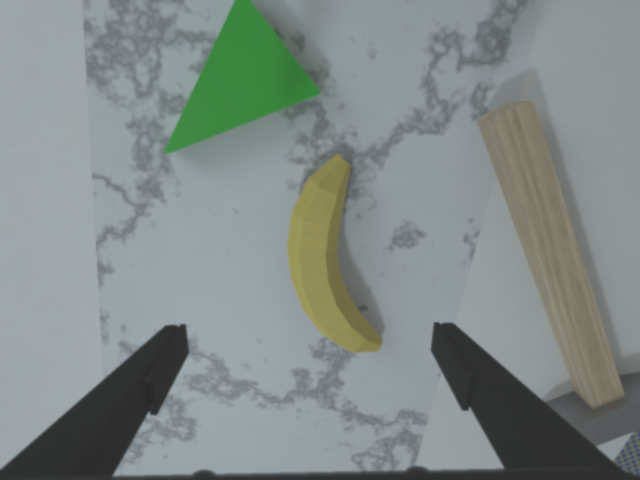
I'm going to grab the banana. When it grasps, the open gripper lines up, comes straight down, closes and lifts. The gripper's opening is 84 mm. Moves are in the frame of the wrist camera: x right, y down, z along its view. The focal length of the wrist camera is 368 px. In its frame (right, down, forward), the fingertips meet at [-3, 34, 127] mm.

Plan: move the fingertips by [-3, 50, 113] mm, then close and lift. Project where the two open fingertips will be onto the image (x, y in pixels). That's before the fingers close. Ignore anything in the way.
[245, 369] and [374, 367]

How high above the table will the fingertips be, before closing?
15 mm

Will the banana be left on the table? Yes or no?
Yes

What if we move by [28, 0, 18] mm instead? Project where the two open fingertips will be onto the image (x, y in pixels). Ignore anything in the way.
[276, 325] and [488, 323]

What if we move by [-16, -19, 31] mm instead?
[176, 274] and [372, 273]

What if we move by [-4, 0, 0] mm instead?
[177, 338] and [421, 335]

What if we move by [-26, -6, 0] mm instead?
[111, 321] and [356, 319]

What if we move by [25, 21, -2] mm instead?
[261, 401] and [507, 398]

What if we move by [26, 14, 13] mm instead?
[269, 367] and [489, 364]

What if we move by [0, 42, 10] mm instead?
[197, 445] and [423, 442]
